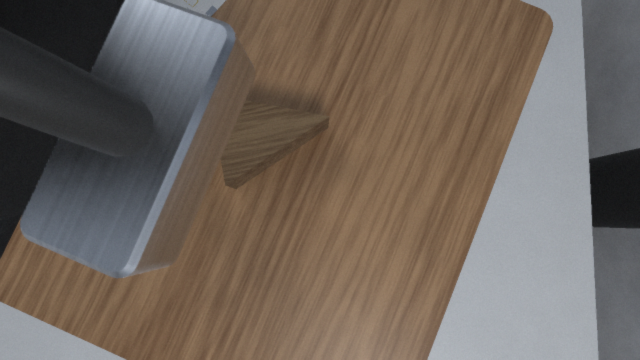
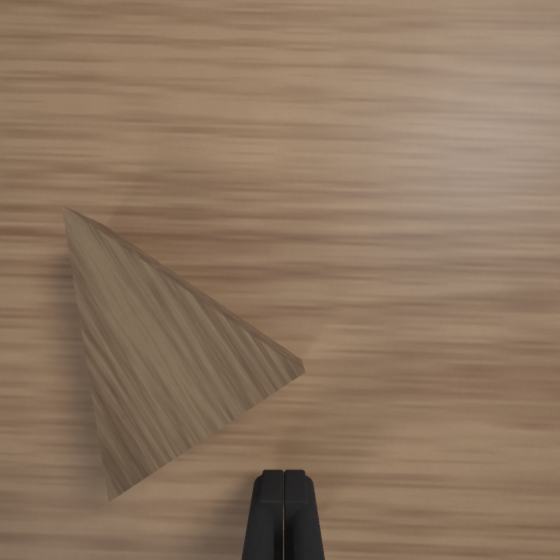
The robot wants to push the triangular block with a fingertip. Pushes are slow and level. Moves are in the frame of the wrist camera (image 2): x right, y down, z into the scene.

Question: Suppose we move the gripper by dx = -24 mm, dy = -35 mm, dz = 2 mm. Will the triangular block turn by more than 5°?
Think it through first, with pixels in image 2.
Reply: The push goes from (283, 510) to (206, 393).
In image 2, it goes mostly up.
The center of mass is at (172, 352). Projected to the push's height, it's at (177, 350).
The push's line passes through the center of mass.
Pushing up, through the center of mass, slides it with almost no turn.
Answer: No
